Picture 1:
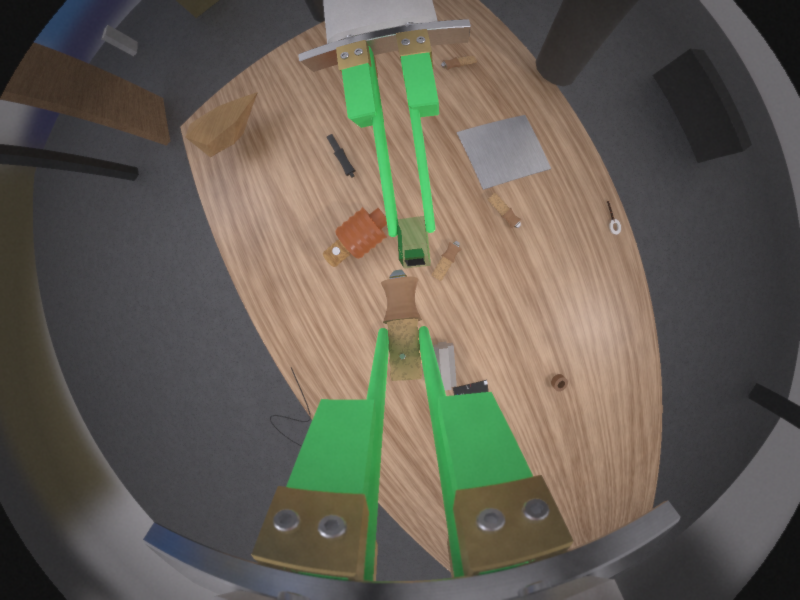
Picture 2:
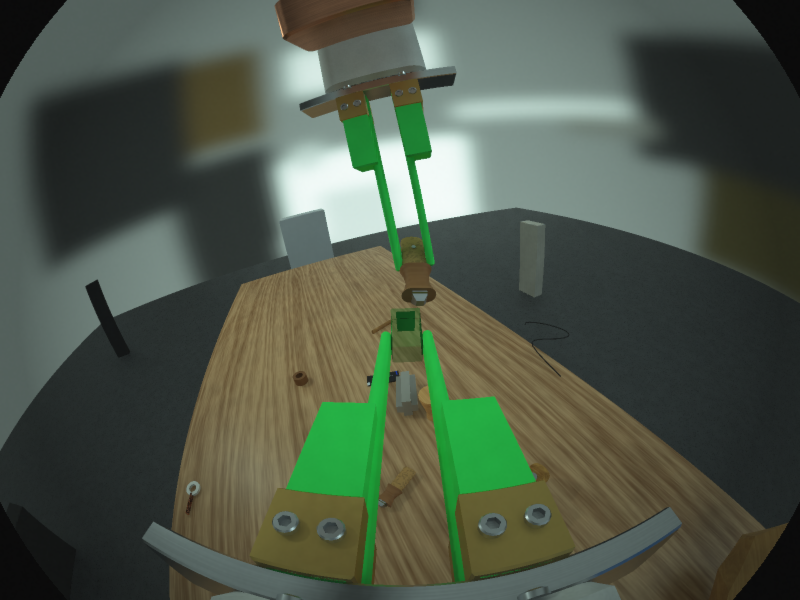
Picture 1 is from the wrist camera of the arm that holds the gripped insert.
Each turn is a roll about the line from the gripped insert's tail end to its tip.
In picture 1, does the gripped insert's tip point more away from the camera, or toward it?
Away
